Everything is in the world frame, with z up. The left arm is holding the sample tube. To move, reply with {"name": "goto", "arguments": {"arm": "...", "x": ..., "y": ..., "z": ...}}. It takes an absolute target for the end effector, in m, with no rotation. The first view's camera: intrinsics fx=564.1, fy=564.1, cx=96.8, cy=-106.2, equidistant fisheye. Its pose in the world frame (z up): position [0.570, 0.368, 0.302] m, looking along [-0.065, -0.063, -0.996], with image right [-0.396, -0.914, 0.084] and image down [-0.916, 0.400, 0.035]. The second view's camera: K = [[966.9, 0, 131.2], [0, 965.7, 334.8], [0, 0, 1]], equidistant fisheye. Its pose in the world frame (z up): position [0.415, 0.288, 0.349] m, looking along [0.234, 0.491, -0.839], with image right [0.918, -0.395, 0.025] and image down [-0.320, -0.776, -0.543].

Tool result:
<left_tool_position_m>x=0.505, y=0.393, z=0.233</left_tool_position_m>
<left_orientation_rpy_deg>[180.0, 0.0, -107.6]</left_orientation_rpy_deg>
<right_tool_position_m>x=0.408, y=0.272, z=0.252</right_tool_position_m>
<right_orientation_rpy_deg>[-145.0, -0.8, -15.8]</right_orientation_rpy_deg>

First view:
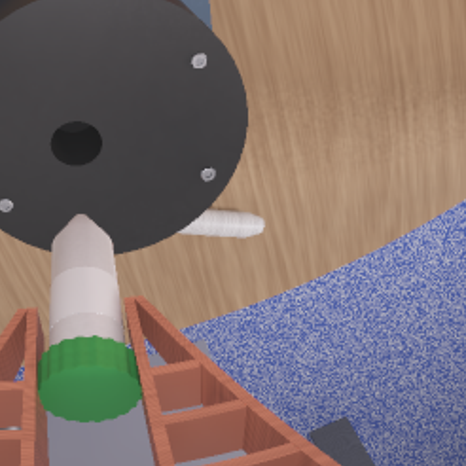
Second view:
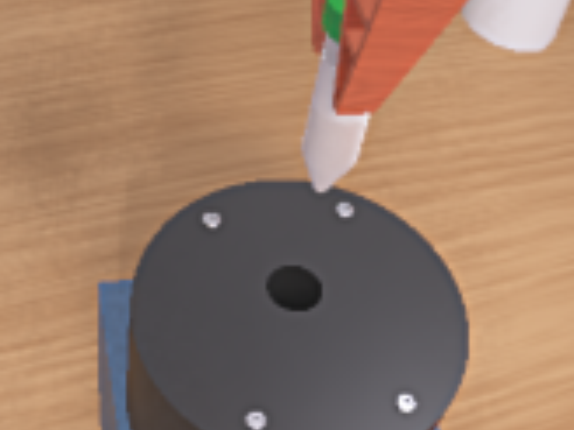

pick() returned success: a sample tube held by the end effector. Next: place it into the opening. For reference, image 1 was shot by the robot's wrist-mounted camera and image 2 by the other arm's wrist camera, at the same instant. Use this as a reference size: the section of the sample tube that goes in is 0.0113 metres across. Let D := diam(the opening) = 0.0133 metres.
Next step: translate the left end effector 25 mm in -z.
{"name": "goto", "arguments": {"arm": "left", "x": 0.505, "y": 0.393, "z": 0.208}}
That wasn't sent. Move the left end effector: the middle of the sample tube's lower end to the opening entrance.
{"name": "goto", "arguments": {"arm": "left", "x": 0.505, "y": 0.392, "z": 0.199}}
